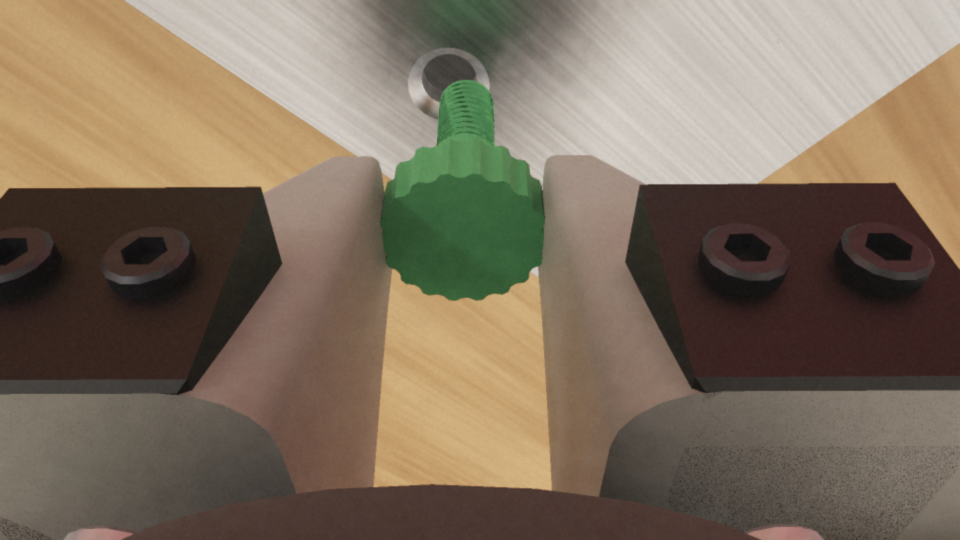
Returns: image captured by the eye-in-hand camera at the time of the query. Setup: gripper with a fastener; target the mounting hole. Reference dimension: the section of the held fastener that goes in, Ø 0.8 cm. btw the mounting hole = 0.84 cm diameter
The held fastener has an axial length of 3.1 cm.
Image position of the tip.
[466, 103]
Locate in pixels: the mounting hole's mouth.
[448, 86]
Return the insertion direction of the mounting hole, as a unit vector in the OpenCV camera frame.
[0.00, -0.68, 0.73]
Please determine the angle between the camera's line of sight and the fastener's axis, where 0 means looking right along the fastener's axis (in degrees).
30 deg
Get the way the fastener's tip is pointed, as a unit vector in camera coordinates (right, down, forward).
[0.00, -0.68, 0.73]
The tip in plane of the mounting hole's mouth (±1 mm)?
no
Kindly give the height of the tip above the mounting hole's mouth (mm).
3.9 mm
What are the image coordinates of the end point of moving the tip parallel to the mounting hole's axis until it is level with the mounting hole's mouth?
[467, 89]
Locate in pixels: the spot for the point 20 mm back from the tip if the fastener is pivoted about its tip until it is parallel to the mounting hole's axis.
[464, 185]
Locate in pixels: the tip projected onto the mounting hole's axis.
[448, 99]
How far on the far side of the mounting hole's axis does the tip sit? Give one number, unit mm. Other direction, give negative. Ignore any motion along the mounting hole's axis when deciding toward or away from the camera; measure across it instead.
0.4
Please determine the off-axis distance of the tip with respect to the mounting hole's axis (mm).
2.8 mm
